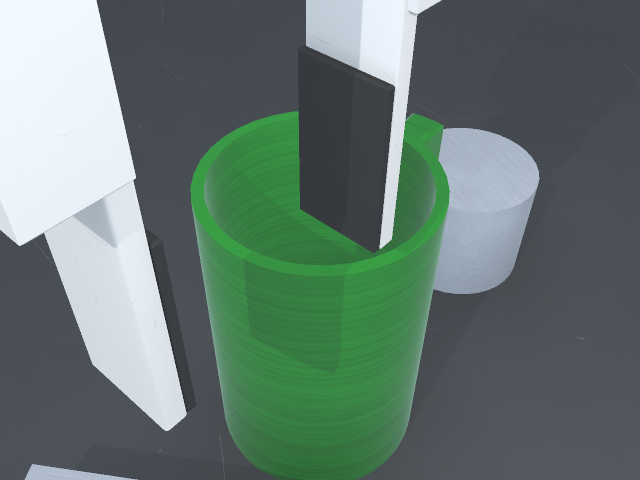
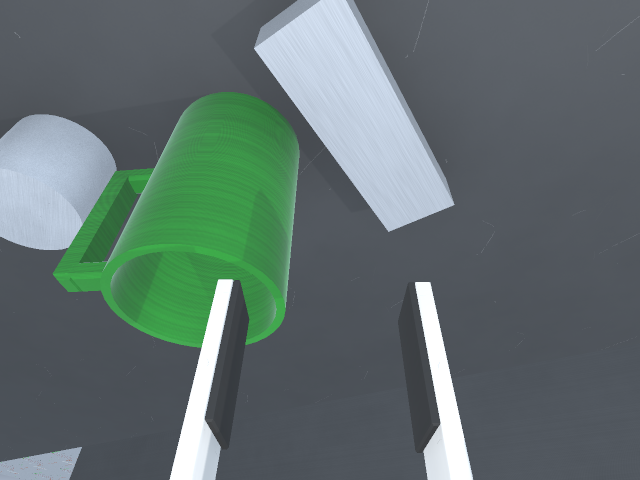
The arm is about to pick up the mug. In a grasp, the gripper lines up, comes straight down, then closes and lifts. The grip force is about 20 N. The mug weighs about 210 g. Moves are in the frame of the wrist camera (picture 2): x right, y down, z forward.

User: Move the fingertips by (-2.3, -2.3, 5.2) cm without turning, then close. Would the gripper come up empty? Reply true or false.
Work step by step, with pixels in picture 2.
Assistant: Open fingertips: (216, 229) and (325, 230)
Their height above the table: 6.6 cm
Way in: clear.
The fingers overlap it by 3.7 cm from their tips.
Width at the pads: 0.6 cm
Once gripped, the pads press on it about 5° from head-on.
Weight: about 210 g
Center of mass: (210, 205), 3.8 cm horizontally from the middle of where it's gripped
The pads can hold that.
Answer: false

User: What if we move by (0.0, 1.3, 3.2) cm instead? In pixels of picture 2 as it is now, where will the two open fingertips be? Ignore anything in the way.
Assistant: (260, 322) and (384, 324)

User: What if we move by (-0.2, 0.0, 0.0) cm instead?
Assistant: (238, 300) and (395, 302)

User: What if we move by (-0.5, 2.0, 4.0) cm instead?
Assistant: (250, 334) and (368, 336)
